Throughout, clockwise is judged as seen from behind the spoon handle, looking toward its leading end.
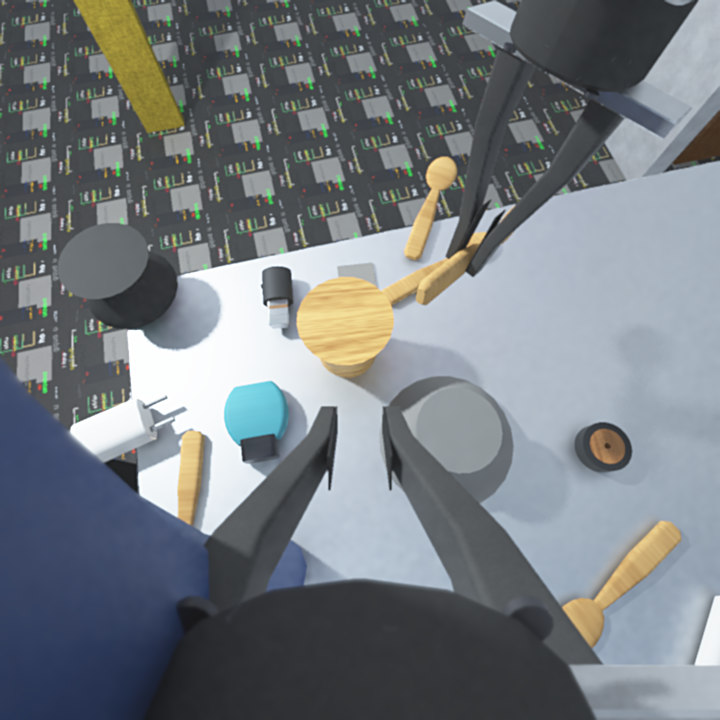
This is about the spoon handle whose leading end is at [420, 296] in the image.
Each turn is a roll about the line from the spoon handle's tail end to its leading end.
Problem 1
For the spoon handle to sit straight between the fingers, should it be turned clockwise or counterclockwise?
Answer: counterclockwise
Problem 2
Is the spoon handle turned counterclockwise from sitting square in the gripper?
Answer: no
